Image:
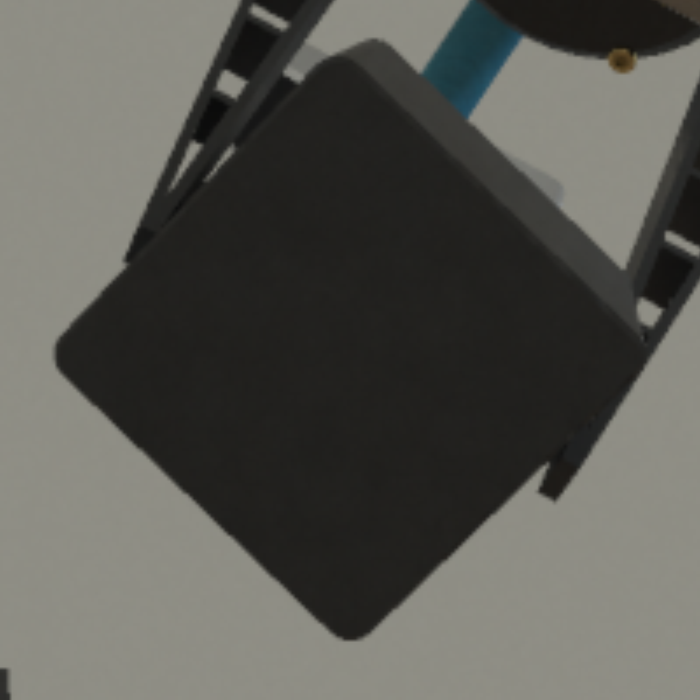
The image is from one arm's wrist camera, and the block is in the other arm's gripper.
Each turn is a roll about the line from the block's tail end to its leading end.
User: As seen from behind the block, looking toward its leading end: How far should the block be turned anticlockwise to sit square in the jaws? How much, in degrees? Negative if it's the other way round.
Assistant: -15
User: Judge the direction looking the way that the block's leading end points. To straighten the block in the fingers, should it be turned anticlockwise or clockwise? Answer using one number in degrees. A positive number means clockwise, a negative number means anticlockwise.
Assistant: 15
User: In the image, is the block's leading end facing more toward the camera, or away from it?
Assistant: toward
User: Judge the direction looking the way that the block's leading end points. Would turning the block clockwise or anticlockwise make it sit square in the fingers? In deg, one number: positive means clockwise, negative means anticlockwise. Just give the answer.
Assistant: 15
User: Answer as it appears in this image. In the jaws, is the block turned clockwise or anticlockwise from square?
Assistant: clockwise
